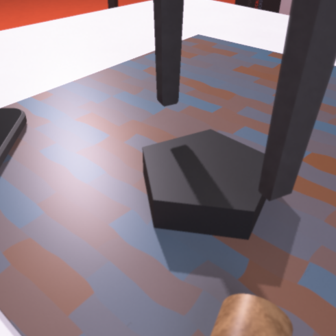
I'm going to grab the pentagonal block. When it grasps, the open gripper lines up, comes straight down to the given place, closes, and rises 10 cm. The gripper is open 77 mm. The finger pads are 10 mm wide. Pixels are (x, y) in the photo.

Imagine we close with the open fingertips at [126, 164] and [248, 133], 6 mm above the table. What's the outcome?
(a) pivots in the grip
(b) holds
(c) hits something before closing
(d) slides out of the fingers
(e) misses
d
